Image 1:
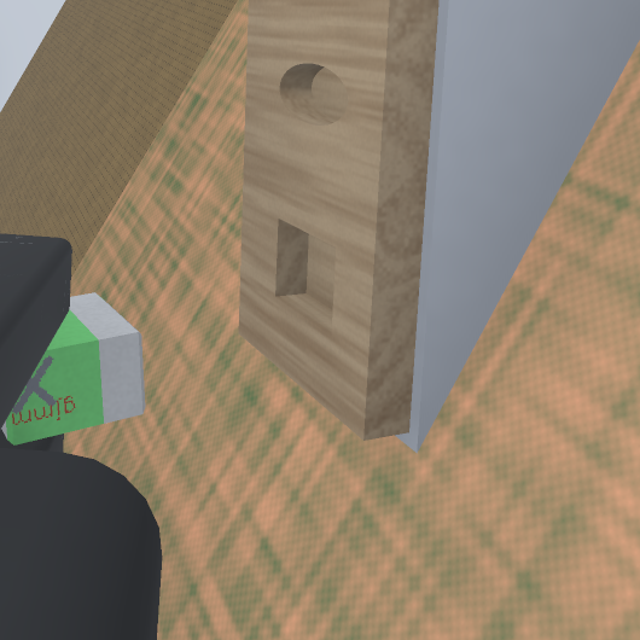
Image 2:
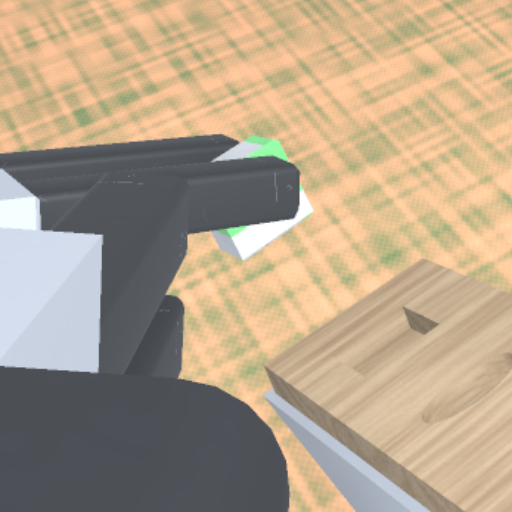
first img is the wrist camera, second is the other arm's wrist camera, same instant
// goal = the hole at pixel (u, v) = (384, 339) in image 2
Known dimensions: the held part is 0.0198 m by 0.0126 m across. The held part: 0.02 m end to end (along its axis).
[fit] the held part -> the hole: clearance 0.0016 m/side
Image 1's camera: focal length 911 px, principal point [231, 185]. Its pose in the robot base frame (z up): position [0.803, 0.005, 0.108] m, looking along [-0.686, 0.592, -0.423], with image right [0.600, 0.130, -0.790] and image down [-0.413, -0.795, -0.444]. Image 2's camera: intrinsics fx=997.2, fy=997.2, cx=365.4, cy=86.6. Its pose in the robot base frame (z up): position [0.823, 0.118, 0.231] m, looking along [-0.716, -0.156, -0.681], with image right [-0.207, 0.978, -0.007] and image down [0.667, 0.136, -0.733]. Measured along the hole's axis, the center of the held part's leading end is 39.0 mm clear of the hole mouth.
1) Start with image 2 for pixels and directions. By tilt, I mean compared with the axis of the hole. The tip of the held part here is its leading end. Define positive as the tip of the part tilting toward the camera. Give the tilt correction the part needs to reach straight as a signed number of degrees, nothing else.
-2
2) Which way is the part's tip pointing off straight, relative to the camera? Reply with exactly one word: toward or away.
toward
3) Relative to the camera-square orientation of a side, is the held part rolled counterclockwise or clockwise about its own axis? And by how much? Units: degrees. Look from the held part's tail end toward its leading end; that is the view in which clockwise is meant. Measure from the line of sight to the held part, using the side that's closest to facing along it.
counterclockwise, 18°
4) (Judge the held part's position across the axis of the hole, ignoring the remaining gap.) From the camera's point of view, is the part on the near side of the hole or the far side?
The near side.
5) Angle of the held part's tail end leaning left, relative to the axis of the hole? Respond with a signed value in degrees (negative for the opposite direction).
5
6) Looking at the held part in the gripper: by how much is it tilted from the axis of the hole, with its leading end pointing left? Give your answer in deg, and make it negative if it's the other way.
-5
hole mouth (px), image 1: [303, 273]
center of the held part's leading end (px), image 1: [122, 349]
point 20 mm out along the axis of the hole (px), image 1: [201, 283]
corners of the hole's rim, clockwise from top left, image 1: [278, 218], [335, 247], [331, 335], [275, 296]
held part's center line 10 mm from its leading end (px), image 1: [58, 362]
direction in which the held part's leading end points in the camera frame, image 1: [0.90, -0.12, 0.43]
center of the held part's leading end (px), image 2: [268, 232]
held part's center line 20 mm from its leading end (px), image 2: [229, 158]
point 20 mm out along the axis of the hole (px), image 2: [358, 271]
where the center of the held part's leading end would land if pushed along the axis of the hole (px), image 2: [323, 371]
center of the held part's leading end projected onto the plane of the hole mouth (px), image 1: [345, 322]
